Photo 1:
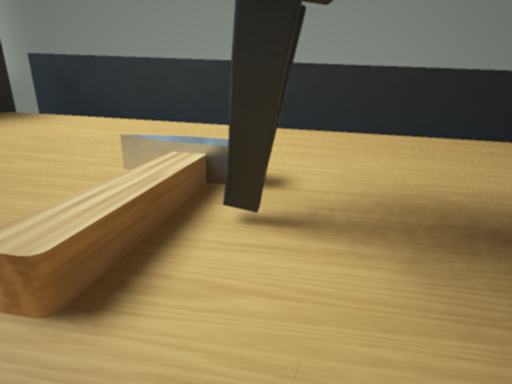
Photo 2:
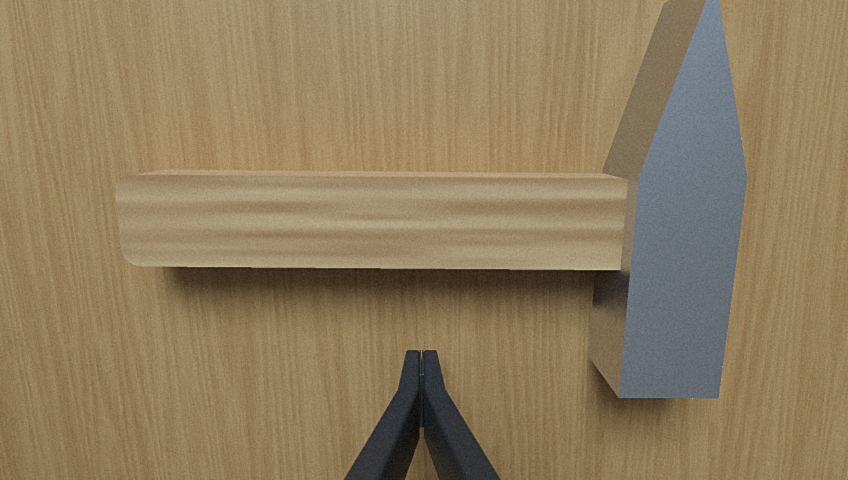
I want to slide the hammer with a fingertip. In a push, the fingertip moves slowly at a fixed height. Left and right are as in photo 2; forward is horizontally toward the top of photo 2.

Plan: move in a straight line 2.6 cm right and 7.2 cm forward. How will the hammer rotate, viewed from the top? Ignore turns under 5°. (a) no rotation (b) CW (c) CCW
b

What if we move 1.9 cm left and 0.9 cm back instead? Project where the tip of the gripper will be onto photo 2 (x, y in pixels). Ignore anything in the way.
(366, 400)

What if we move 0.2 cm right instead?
(428, 375)

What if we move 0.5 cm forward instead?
(421, 361)

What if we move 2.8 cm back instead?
(421, 450)
